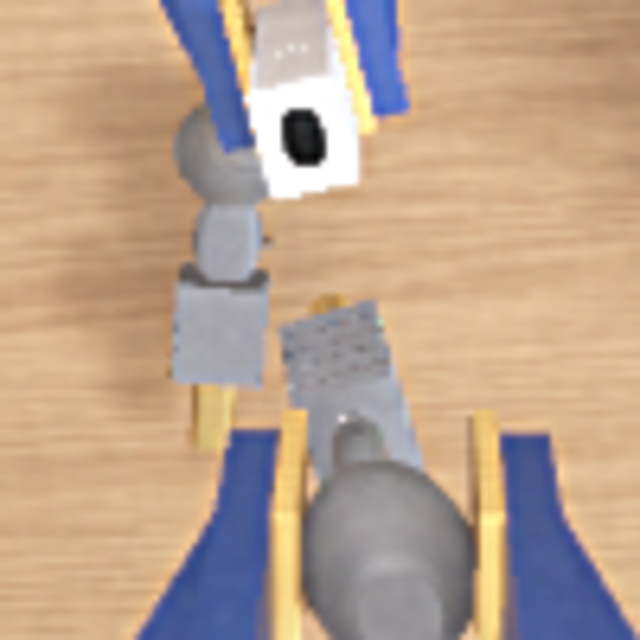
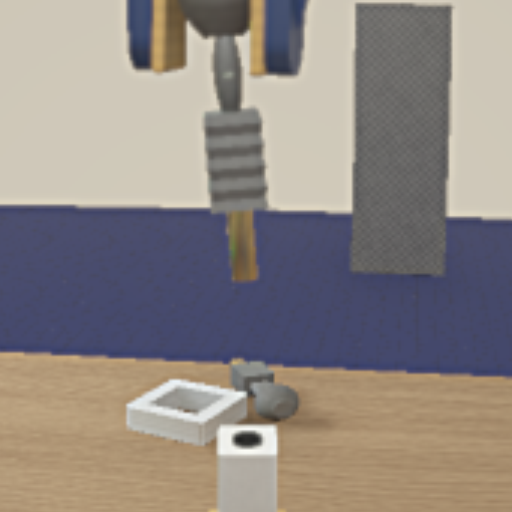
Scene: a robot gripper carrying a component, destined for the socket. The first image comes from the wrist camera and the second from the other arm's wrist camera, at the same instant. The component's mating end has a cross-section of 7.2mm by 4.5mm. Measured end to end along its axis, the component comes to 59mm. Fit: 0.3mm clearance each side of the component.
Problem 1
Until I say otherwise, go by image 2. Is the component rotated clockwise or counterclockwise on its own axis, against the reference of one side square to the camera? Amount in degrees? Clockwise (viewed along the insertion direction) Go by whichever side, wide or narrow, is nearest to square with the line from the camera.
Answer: Hard to tell from this view: somewhere between 27 deg clockwise and 8 deg counterclockwise. A closer look or another angle would help.
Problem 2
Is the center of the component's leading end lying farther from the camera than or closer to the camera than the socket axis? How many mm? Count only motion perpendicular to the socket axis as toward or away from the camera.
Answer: 12 mm farther
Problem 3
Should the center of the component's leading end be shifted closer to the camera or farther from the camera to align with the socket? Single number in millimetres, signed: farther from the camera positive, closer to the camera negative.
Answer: -12
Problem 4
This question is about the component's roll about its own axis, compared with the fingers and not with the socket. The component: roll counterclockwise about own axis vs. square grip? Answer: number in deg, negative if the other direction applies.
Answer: +16
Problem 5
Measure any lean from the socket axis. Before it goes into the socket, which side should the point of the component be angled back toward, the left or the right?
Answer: It should be angled back toward the left.
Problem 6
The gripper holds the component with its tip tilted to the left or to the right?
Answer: The tip is tilted to the right.
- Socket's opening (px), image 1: (303, 137)
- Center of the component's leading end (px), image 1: (333, 322)
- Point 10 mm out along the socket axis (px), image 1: (302, 167)
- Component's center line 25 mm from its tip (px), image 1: (357, 430)
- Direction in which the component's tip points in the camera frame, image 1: [-0.14, -0.30, 0.94]
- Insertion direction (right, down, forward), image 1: [-0.06, -0.29, 0.96]
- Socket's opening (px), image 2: (247, 439)
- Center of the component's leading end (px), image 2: (244, 277)
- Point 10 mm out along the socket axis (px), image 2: (247, 385)
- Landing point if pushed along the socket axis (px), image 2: (245, 414)
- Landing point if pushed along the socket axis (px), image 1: (331, 232)
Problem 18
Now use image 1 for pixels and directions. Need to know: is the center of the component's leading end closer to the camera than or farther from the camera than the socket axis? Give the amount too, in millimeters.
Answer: 12 mm farther
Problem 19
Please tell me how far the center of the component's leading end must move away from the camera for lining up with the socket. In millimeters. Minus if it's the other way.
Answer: -12
